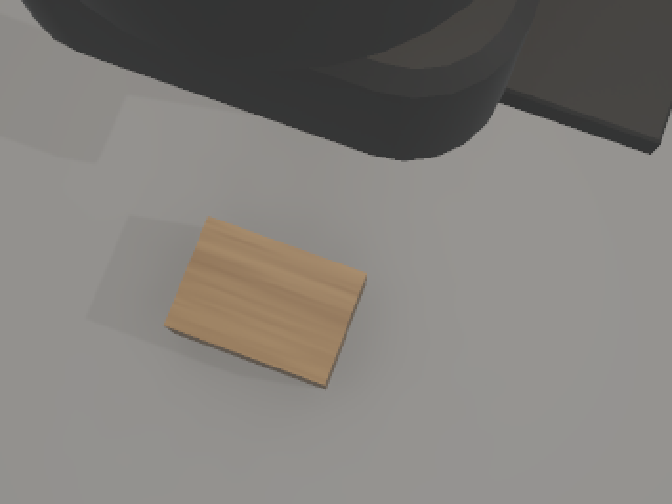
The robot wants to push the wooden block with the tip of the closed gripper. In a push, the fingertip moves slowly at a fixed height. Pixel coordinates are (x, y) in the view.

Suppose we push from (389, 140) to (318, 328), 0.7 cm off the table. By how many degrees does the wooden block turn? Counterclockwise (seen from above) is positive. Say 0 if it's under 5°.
-32
